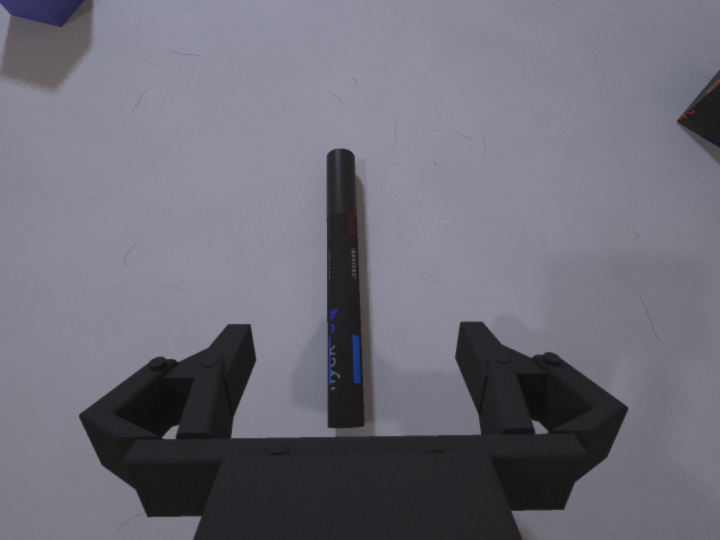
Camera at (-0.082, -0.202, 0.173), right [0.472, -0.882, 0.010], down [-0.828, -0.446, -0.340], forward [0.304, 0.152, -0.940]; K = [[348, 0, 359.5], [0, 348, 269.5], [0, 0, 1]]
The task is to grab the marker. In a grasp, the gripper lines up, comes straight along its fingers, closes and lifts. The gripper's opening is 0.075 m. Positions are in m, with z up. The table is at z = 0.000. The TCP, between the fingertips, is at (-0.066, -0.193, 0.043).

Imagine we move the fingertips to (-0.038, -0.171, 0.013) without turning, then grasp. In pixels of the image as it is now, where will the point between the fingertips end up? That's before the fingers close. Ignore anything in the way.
(342, 277)

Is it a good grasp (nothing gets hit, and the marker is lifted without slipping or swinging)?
Yes

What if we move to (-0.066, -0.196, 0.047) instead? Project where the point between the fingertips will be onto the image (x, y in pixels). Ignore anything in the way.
(362, 343)

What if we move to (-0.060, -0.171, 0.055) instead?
(308, 291)

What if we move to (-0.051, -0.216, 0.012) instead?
(415, 347)

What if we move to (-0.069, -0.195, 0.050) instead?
(356, 350)
